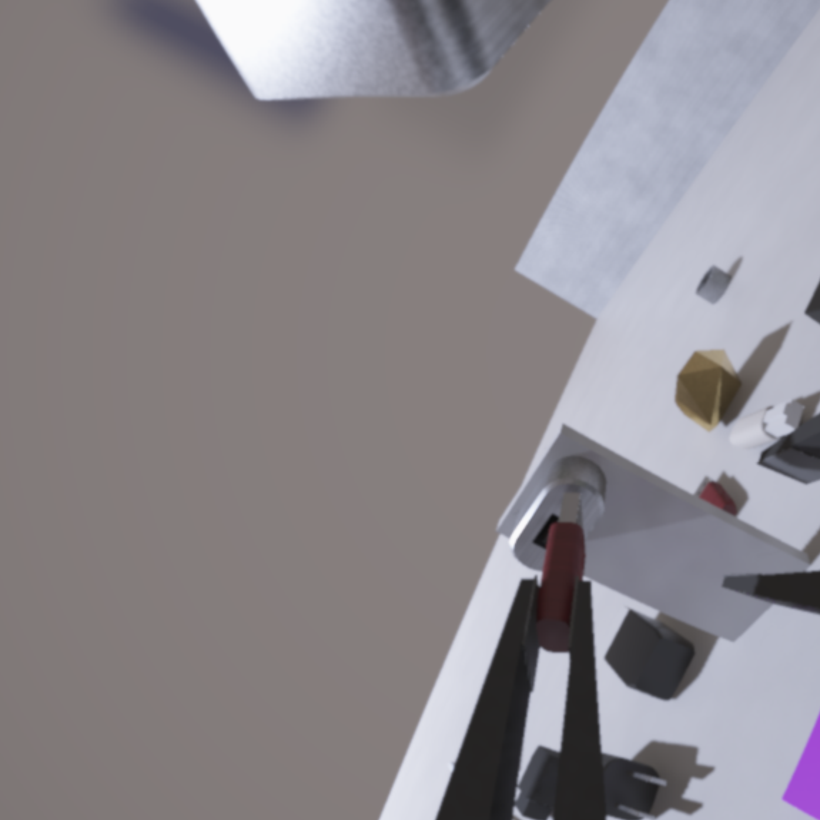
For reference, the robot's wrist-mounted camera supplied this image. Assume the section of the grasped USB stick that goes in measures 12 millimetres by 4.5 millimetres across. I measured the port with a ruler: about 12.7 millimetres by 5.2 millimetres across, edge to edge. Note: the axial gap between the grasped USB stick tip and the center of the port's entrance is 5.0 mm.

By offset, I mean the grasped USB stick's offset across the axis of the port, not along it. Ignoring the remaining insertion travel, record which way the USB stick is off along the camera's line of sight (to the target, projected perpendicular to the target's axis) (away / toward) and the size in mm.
Toward, 13.1 mm

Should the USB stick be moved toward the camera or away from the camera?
away from the camera
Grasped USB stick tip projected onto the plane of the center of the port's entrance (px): (575, 498)
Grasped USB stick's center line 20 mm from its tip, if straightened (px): (564, 556)
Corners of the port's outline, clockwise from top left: (552, 512), (568, 521), (547, 550), (531, 542)
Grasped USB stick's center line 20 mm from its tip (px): (564, 565)

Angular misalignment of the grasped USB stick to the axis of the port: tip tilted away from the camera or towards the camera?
Towards

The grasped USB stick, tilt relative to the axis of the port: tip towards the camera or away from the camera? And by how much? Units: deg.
9° towards

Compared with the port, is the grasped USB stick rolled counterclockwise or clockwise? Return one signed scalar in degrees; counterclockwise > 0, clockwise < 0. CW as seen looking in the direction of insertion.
32
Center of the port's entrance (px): (549, 532)
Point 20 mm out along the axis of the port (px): (539, 578)
